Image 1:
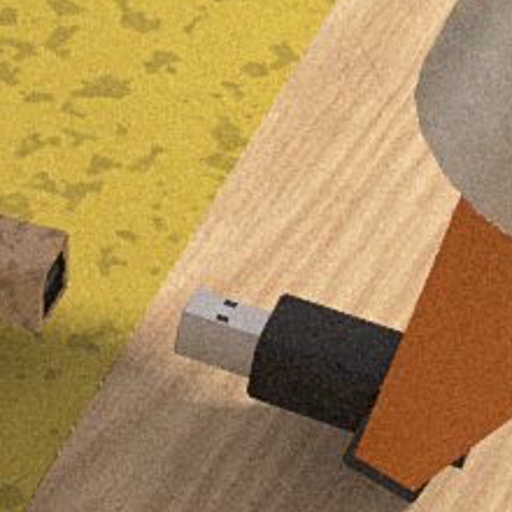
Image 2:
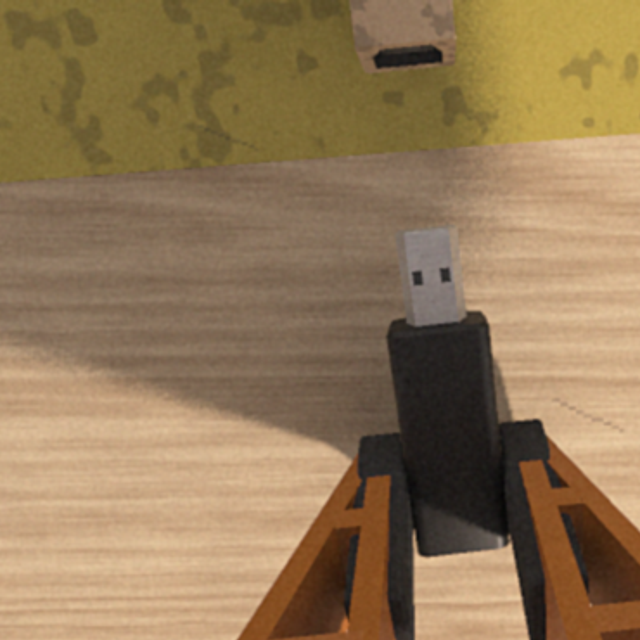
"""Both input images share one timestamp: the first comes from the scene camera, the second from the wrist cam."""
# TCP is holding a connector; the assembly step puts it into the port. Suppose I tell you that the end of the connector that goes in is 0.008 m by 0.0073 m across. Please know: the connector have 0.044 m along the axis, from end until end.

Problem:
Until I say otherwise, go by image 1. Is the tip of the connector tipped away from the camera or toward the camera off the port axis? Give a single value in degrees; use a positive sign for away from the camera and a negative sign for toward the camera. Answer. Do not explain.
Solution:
-4
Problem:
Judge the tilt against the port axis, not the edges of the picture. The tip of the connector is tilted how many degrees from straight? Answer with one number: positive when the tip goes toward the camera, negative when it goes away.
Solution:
+4°
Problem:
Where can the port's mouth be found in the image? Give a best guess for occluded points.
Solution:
[53, 282]
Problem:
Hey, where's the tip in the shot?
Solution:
[185, 317]
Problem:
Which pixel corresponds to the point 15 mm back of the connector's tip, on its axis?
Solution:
[283, 350]
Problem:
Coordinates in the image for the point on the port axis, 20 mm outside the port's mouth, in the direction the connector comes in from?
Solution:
[183, 317]
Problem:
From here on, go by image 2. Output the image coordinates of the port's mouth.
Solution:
[407, 56]
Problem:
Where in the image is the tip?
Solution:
[426, 228]
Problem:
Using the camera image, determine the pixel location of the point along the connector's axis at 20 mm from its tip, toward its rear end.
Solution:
[443, 377]
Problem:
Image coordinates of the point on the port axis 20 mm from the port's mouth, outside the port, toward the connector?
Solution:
[425, 225]
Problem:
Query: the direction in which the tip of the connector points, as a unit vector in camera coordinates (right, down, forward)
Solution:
[-0.10, -0.95, -0.31]
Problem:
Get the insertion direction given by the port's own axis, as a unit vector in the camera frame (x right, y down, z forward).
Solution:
[-0.10, -0.97, -0.22]
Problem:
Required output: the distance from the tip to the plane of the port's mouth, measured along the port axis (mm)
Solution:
20.4
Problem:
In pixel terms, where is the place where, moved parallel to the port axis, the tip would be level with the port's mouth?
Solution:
[407, 56]
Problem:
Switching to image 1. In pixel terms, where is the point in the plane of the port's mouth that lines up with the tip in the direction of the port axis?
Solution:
[53, 282]
